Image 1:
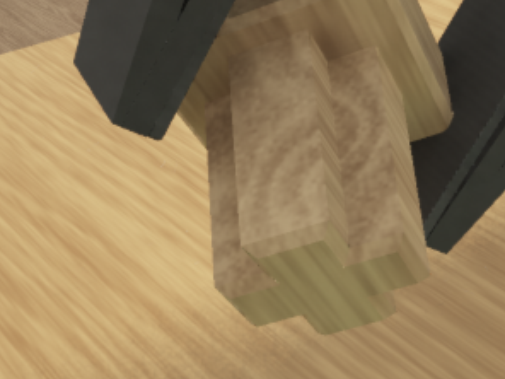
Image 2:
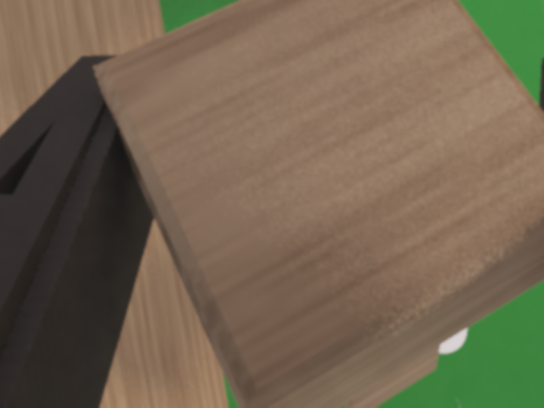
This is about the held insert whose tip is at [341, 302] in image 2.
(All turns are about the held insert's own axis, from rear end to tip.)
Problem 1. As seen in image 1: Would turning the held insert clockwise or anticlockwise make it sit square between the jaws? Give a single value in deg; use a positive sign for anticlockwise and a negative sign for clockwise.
29
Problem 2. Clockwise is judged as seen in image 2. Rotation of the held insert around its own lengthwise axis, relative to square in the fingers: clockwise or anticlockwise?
anticlockwise
